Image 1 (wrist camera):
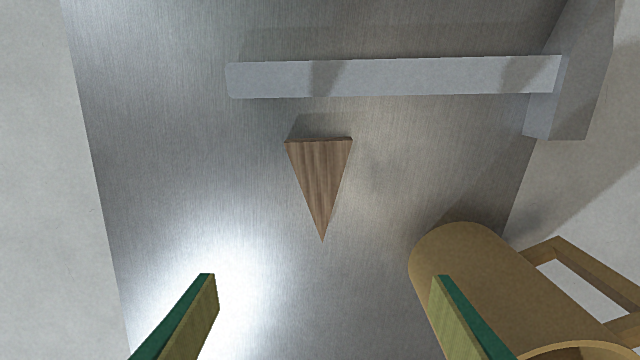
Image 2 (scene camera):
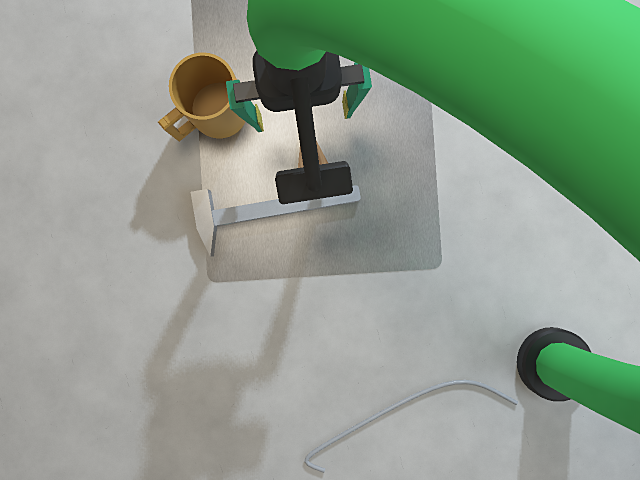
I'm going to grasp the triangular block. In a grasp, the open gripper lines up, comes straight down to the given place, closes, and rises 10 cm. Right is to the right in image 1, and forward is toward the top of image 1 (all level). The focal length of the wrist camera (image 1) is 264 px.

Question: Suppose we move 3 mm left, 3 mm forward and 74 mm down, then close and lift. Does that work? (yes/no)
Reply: yes

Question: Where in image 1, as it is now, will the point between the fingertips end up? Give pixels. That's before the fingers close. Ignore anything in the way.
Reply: [319, 211]
